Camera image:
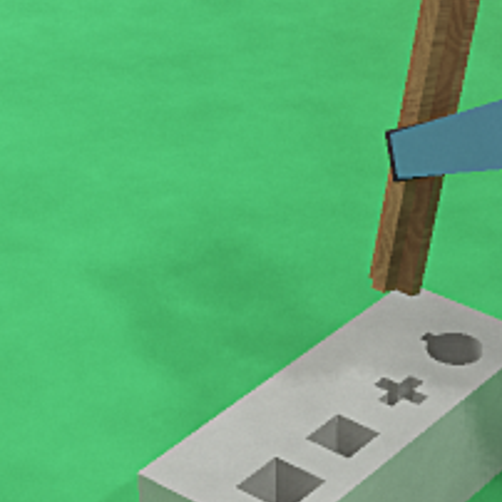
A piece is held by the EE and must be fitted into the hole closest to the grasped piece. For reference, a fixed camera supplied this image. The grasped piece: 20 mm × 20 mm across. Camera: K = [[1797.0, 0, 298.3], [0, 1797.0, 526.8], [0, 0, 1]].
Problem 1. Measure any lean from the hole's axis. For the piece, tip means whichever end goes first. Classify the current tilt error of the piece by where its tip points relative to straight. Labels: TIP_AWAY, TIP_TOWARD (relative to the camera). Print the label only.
TIP_TOWARD

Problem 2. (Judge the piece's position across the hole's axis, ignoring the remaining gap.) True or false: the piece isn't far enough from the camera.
False

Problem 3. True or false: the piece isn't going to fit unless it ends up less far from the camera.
True

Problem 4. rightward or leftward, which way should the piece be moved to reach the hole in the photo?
rightward

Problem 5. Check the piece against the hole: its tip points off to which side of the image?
Left
